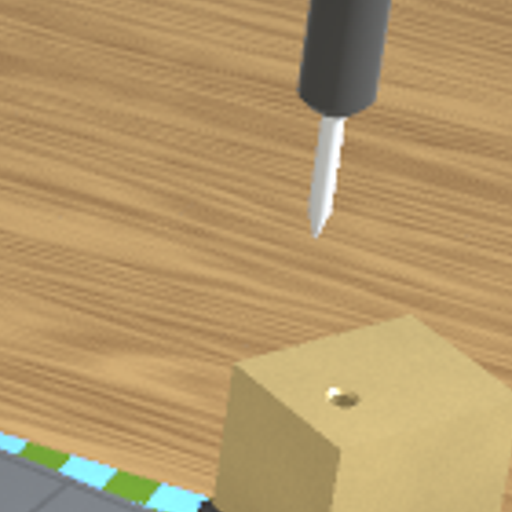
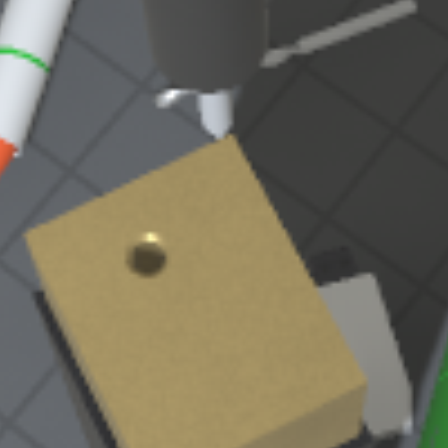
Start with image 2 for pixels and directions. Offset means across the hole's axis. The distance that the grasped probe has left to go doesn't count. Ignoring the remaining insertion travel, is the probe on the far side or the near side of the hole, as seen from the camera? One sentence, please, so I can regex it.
It is on the far side.
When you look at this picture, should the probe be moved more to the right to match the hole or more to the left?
left
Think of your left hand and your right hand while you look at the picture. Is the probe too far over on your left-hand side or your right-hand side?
It's too far over on the right-hand side.
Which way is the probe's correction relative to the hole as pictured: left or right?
Left
